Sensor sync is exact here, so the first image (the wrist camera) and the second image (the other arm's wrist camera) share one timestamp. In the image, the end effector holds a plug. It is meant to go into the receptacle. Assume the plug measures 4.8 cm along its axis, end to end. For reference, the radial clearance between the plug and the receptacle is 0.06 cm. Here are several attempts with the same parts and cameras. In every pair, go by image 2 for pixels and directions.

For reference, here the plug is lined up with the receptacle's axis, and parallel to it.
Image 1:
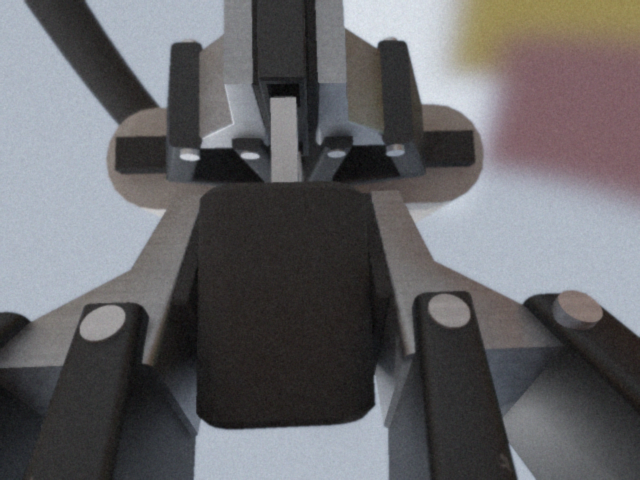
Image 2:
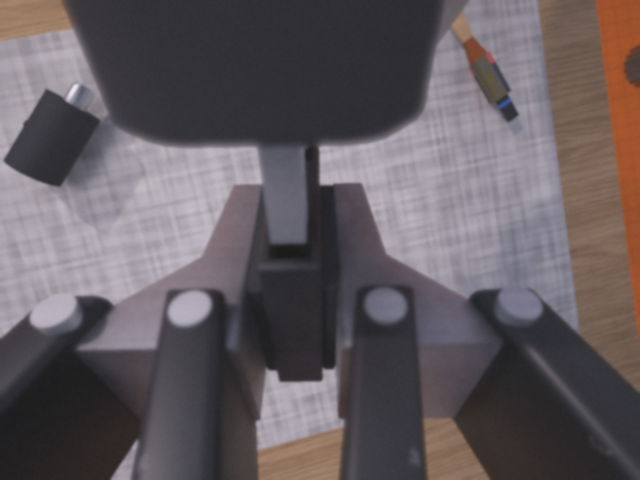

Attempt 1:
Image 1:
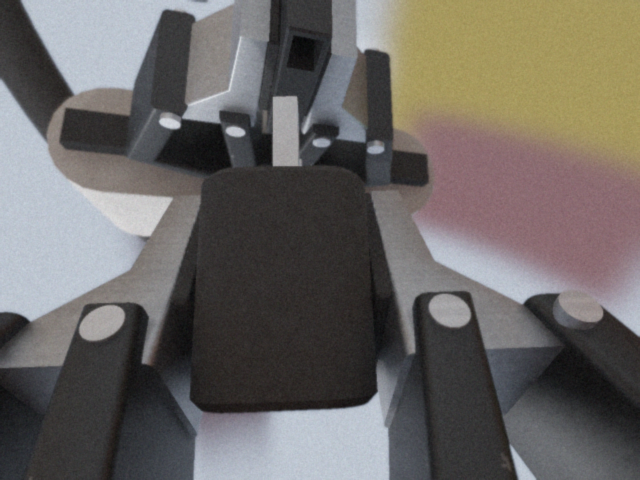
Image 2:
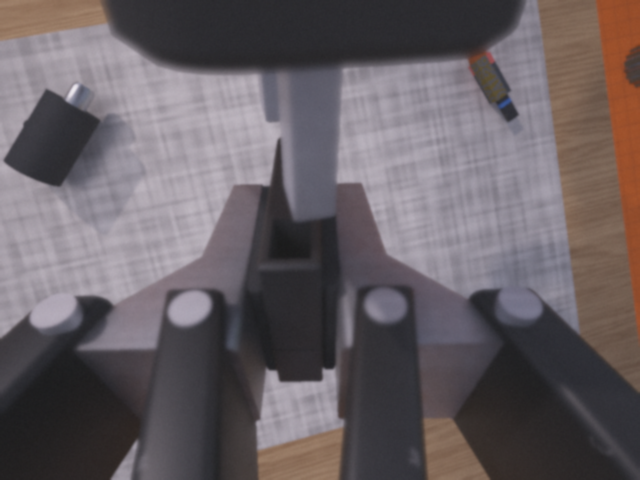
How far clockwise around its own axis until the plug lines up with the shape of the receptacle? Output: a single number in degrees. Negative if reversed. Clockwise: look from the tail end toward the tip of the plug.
13
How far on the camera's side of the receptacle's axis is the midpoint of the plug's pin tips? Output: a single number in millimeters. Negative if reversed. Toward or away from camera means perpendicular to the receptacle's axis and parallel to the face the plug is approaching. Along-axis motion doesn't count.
3
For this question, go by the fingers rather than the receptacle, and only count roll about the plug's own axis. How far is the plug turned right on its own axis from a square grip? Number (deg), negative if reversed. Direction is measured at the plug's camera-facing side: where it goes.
0

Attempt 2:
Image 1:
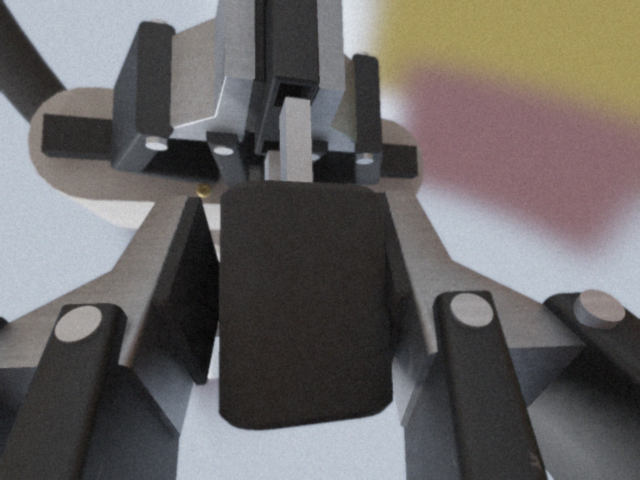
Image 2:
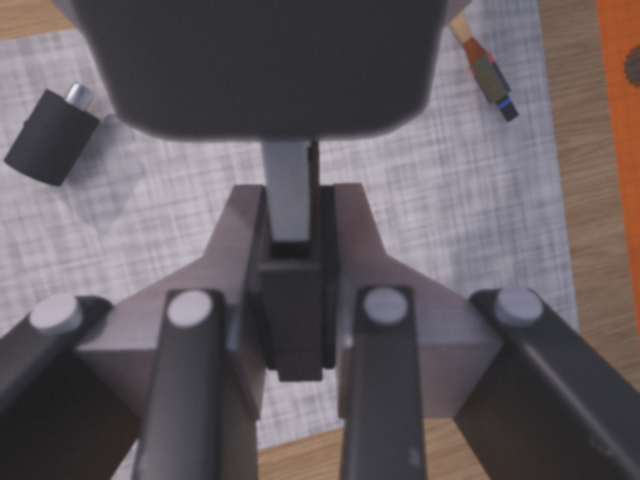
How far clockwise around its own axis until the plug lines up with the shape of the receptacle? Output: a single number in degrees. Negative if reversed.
0
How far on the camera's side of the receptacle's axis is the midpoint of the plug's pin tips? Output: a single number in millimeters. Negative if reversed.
0
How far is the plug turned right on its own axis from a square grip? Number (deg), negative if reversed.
-14

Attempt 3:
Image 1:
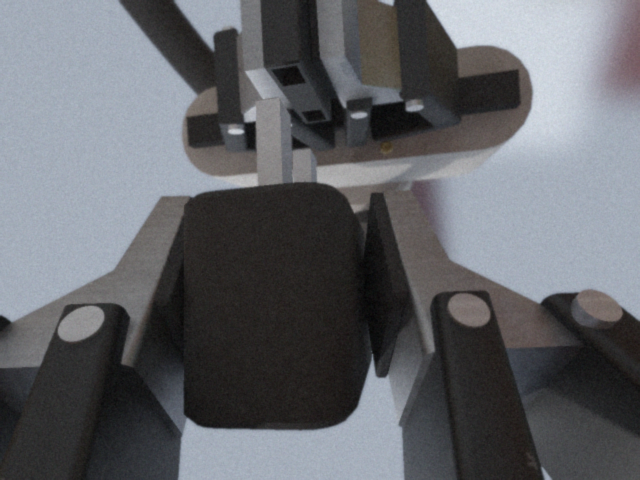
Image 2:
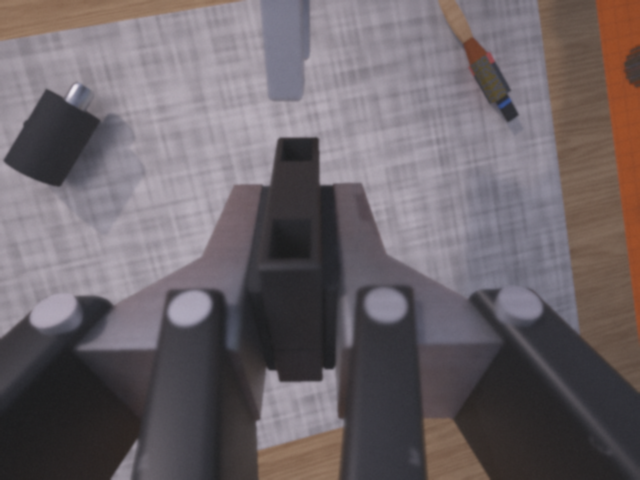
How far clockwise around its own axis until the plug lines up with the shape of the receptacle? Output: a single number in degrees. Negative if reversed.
-1
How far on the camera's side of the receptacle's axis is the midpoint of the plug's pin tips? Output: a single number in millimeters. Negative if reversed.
-12
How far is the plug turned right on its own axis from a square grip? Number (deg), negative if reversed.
12
